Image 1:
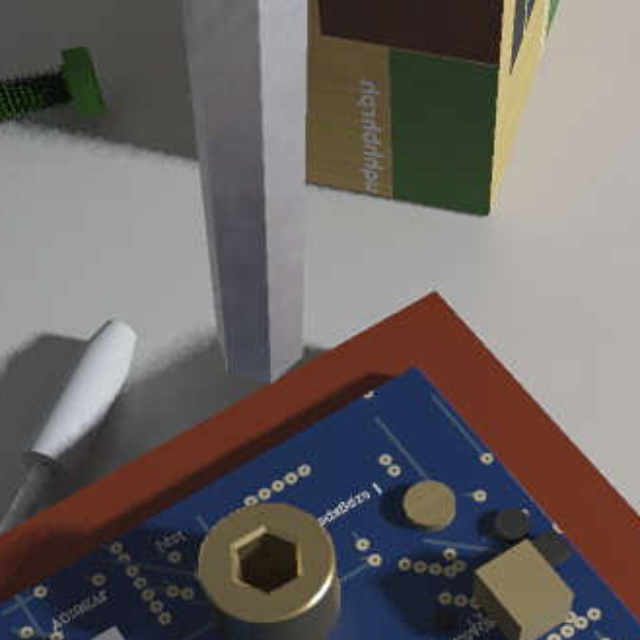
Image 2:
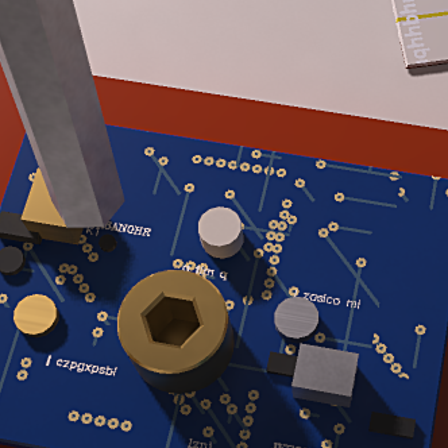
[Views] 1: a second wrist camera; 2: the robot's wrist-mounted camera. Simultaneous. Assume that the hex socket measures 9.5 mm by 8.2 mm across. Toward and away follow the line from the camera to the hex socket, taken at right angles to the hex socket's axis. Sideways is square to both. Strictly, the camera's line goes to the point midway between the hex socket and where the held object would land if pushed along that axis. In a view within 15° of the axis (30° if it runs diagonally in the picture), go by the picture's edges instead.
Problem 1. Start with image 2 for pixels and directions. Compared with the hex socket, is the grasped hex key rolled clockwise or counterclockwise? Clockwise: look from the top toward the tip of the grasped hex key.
counterclockwise
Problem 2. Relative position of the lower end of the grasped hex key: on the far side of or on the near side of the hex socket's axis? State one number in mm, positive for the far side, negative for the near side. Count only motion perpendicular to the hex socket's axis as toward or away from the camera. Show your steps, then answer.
Image 2: tip at (89, 204), hex socket at (172, 319)
Image 1: tip at (259, 348), hex socket at (266, 559)
Let g be the gap along the axis, d the offset away from image 2's camera, and s the offset to the right in image 2
s ≈ -3.9 mm
In image 2 it looks 17.5 mm out along the axis: 0.39 g + 0.92 d + 0.03 s = 17.5
In image 1 it looks 21.6 mm out along the axis: 0.51 g - 0.46 d - 0.72 s = 21.6
Solving: g = 39.1 mm, d = 2.6 mm
So: 2.6
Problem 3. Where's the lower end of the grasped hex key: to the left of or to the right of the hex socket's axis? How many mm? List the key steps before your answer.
Tip at (89, 204), hex socket at (172, 319)
Gap along the axis ≈ 39.2 mm
Pushed straight in, it lands at (144, 315)
Its miss has a component of 23.7 px left
Scale that way ≈ 6.09 px/mm
Offset = 23.7 / 6.09 = 3.9 mm
So: 3.9 mm left
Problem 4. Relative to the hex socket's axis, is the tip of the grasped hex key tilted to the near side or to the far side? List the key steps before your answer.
Tip at (89, 204)
20 mm back along its center line: (53, 91)
If it were straight, that would be at (45, 115)
The difference has a component of 21.5 px to the far side
At about 7.81 px/mm, that's 21.5 / 7.81 = 2.8 mm
Its top leans asin(2.8 / 20) = 8° that way, so its tip points to the near side
So: near side
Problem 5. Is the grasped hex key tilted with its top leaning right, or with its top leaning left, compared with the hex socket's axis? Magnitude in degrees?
5° right
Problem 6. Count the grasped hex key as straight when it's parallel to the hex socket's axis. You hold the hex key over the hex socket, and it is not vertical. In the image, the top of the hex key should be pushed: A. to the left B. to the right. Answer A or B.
A
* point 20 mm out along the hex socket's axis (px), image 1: (246, 475)
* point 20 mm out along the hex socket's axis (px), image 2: (151, 270)
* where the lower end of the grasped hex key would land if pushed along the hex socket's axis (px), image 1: (295, 541)
